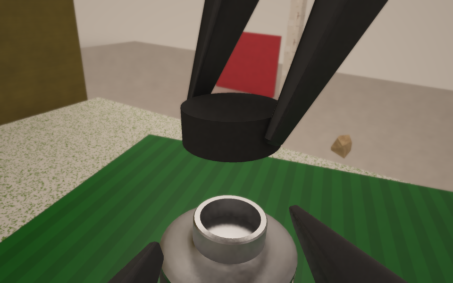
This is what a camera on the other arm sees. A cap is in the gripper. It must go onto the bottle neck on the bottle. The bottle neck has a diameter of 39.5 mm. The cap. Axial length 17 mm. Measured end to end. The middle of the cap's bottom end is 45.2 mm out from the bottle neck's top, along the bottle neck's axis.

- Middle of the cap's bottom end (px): (231, 140)
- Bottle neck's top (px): (230, 216)
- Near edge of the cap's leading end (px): (229, 162)
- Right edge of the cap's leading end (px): (281, 141)
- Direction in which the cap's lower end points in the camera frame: [0.00, 0.92, 0.39]
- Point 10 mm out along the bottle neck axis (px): (231, 200)
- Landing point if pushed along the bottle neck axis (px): (226, 218)
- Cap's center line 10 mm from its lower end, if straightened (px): (233, 120)
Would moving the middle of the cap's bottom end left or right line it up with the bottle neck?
Right
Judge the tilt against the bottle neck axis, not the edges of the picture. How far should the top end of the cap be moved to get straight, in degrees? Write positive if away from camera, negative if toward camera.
-2.4°
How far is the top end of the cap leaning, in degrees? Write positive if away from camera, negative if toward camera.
+2.4°
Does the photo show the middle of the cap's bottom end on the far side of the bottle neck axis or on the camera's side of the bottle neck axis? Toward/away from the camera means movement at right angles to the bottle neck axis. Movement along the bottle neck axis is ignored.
Camera's side
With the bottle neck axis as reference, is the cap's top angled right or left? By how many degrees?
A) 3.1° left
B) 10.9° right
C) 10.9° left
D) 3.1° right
A
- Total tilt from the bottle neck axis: 3.9°
